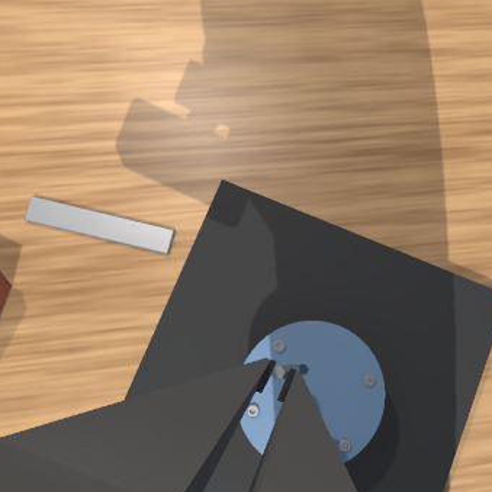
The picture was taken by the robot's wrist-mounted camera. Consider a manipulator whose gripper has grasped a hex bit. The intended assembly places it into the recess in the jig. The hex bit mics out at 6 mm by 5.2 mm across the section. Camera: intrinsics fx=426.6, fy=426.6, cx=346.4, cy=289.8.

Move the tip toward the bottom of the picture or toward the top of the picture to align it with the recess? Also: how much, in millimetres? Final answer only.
Down, 2 mm
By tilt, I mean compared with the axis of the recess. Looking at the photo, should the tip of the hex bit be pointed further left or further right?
It should be pointed further left.
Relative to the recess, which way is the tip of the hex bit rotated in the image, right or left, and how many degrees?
Right, 10 degrees
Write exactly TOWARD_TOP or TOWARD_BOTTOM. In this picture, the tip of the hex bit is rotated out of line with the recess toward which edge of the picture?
TOWARD_BOTTOM
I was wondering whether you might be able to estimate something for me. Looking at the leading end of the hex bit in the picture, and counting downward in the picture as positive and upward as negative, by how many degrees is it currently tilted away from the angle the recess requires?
+3°
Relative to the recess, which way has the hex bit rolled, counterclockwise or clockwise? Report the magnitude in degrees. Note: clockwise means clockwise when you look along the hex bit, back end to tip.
Unclear from this view: somewhere between 19 deg clockwise and 10 deg counterclockwise. A closer look or another angle would help.
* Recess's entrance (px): [302, 370]
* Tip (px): [294, 369]
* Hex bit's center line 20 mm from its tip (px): [284, 371]
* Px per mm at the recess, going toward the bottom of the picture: 2.0
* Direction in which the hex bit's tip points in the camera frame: [0.07, 0.15, 0.99]
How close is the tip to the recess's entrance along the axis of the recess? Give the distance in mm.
Hard to tell when looking along the axis: about 9 to 33 mm. A side view would help.
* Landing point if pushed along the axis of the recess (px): [295, 366]
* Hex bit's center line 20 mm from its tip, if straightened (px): [292, 374]
